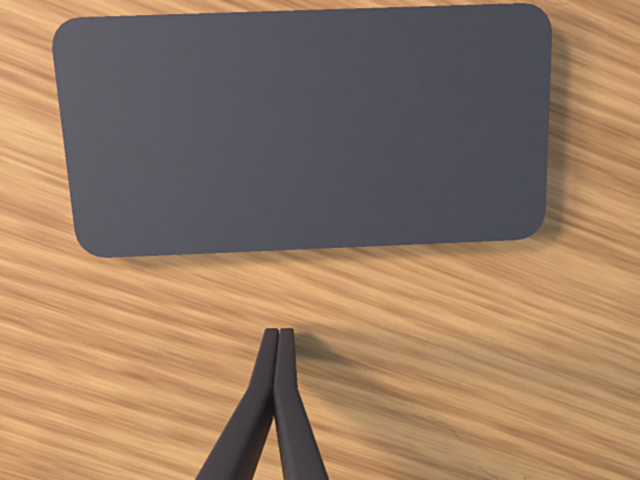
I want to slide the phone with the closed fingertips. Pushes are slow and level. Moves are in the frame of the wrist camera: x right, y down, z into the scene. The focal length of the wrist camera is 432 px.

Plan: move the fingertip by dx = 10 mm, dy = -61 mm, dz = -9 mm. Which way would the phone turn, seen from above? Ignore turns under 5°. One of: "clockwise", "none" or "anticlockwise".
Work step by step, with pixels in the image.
The push goes from [279, 344] to [307, 163].
In the image, it goes mostly up.
The center of mass is at [309, 135].
The push's line passes through the center of mass.
Pushing up, through the center of mass, slides it with almost no turn.
Answer: none
